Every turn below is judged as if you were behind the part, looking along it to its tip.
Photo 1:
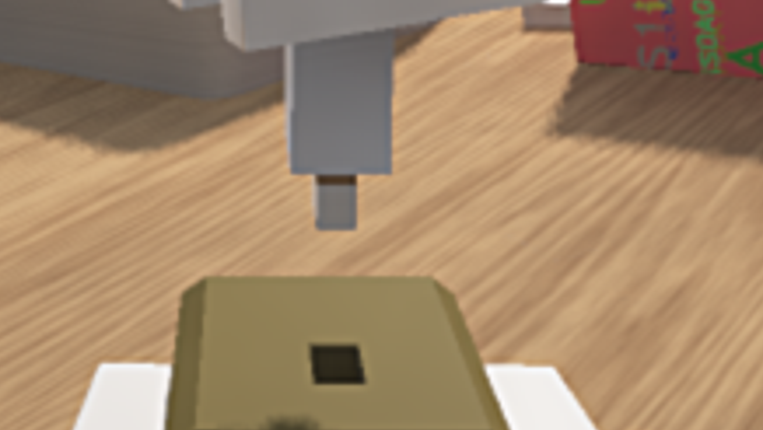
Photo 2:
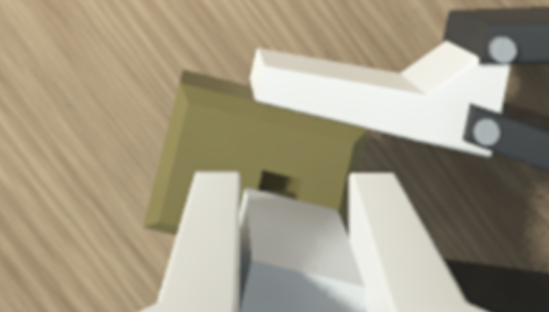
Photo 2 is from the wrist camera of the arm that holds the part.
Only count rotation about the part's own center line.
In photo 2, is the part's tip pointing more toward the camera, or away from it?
away
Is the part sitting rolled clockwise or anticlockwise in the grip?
clockwise
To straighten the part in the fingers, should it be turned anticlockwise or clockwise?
anticlockwise
